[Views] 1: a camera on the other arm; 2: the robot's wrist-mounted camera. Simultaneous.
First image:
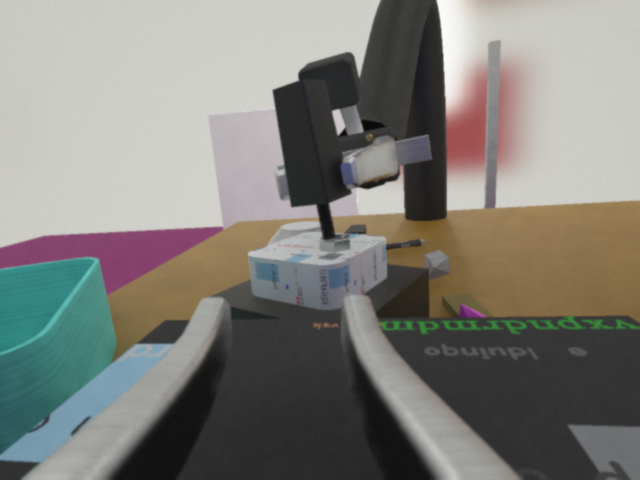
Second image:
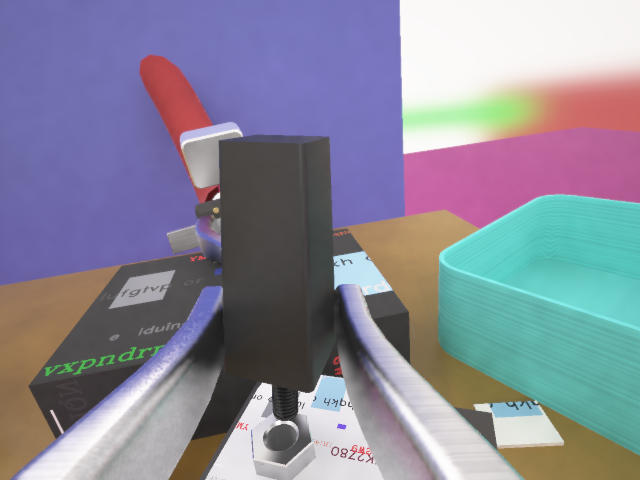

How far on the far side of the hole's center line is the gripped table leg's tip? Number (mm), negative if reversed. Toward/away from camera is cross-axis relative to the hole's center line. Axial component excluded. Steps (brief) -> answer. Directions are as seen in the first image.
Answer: The first image: tip at (329, 238), hole at (334, 237)
The second image: tip at (285, 411), hole at (280, 435)
Let g be the gap along the axis, d the offset away from the first image's camera, and s the offset to the right in the first image
s ≈ -3.0 mm
In the first image it looks -0.3 mm out along the axis: 0.98 g + 0.22 d = -0.3
In the second image it looks 5.8 mm out along the axis: 0.66 g - 0.75 d - 0.02 s = 5.8
Solving: g = 1.2 mm, d = -6.6 mm
Final answer: -6.6

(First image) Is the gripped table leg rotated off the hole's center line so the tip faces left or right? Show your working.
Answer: Tip at (329, 238)
50 mm back along its center line: (311, 147)
If it were straight, that would be at (322, 145)
The difference has a component of 11.7 px left
At about 1.9 px/mm, that's 11.7 / 1.9 = 6.2 mm
Its rear end leans asin(6.2 / 50) = 7° that way, so its tip points right
Final answer: Right

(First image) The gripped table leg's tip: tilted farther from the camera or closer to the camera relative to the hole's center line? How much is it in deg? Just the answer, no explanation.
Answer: 0°
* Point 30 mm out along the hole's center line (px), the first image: (331, 184)
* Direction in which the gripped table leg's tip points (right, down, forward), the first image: [0.20, 0.95, 0.23]
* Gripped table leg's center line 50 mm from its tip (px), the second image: (281, 262)
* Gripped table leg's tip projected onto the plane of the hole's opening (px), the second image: (286, 414)
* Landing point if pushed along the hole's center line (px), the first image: (329, 240)
